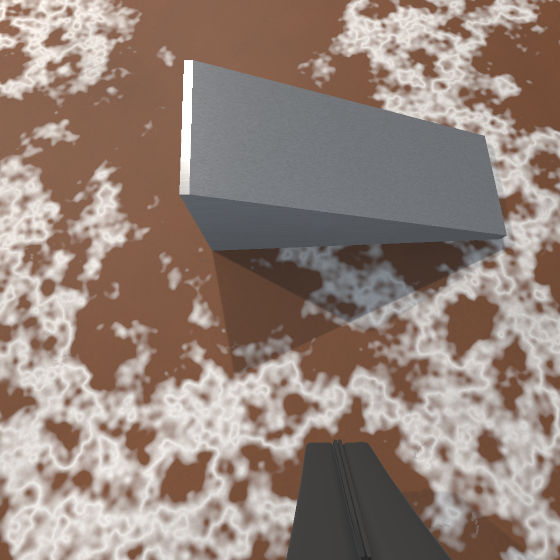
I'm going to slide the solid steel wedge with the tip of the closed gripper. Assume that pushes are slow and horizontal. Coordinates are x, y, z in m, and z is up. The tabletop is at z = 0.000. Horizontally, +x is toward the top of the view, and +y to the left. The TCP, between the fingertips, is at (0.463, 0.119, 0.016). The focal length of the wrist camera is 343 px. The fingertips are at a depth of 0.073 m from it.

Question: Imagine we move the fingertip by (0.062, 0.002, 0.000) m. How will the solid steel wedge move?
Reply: It slides along with almost no turn.
